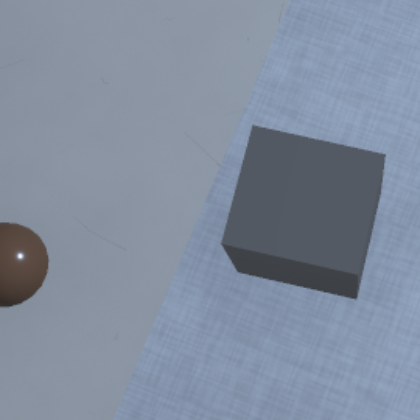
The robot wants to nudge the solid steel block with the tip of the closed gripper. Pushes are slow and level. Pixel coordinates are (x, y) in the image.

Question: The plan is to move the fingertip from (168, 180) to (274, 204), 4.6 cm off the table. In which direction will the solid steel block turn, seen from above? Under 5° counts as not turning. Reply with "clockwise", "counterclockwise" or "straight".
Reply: straight
